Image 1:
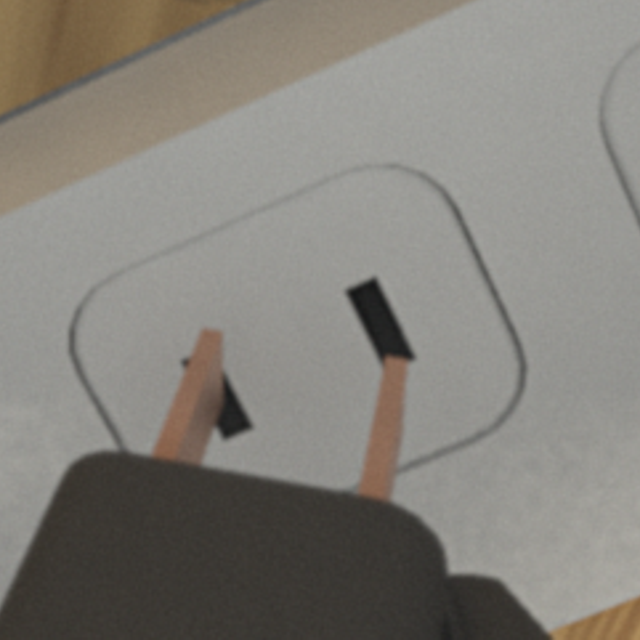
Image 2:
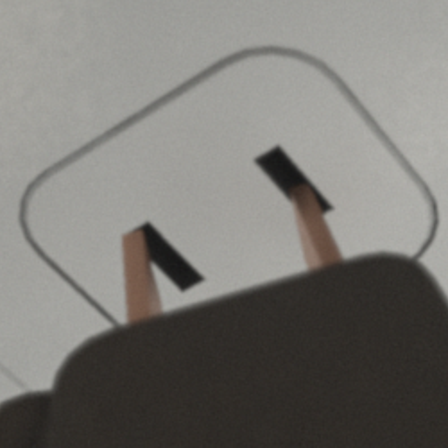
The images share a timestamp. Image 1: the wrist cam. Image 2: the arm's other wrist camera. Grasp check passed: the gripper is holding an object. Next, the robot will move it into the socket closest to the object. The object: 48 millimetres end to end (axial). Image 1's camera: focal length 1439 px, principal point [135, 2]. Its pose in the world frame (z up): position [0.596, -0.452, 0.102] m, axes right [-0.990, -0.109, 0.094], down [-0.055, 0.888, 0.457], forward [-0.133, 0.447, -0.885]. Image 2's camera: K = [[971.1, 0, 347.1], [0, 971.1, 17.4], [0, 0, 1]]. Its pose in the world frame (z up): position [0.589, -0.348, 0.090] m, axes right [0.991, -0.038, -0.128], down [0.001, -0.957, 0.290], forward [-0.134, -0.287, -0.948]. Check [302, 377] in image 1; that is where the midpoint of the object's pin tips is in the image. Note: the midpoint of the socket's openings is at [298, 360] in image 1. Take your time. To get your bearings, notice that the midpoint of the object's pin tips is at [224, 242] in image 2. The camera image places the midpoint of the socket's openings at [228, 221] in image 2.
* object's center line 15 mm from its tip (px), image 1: [259, 531]
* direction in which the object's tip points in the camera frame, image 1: [0.28, -0.39, 0.88]
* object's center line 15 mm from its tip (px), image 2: [256, 363]
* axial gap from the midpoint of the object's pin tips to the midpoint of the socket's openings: 2.4 mm
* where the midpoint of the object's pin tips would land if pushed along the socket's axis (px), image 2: [228, 222]
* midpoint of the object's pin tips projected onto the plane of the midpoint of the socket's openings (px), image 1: [299, 359]

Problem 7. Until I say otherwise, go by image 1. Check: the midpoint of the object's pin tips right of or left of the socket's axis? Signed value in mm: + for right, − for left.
0.0

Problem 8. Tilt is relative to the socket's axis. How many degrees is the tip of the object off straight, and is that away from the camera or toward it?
4°, toward the camera

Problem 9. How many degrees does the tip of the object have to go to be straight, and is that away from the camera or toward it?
4°, away from the camera

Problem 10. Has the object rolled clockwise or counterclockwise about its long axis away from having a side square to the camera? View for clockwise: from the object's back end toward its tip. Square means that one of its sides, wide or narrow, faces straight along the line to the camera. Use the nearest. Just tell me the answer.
counterclockwise

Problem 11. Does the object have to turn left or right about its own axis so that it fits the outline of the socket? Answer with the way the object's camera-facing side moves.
left

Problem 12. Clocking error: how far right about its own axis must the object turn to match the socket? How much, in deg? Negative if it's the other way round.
-26

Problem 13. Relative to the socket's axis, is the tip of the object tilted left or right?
right

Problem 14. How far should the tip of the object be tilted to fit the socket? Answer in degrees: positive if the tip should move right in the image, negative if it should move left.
-17°
